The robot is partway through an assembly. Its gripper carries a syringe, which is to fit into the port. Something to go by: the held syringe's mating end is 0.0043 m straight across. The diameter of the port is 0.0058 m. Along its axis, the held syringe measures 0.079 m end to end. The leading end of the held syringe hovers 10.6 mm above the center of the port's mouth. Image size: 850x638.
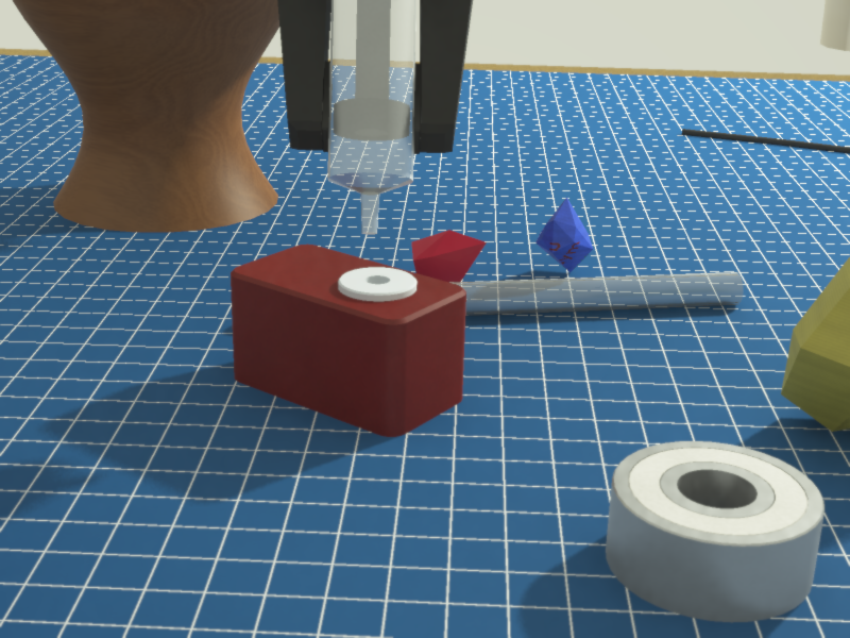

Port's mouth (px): (377, 279)
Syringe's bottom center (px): (369, 233)
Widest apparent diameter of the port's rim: 25 px
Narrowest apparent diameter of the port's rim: 9 px
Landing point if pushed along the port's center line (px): (369, 277)
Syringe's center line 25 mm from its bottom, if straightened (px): (370, 124)

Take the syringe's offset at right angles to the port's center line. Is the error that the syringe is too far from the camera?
Yes

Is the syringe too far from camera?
Yes

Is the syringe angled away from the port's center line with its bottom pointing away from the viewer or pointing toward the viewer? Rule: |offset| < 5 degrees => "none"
Toward

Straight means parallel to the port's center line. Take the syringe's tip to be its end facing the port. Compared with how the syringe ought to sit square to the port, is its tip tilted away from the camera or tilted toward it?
Toward it

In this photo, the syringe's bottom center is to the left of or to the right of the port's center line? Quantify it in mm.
2.0 mm left

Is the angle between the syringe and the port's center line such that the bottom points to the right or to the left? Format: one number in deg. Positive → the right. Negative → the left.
-1
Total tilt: 26 degrees
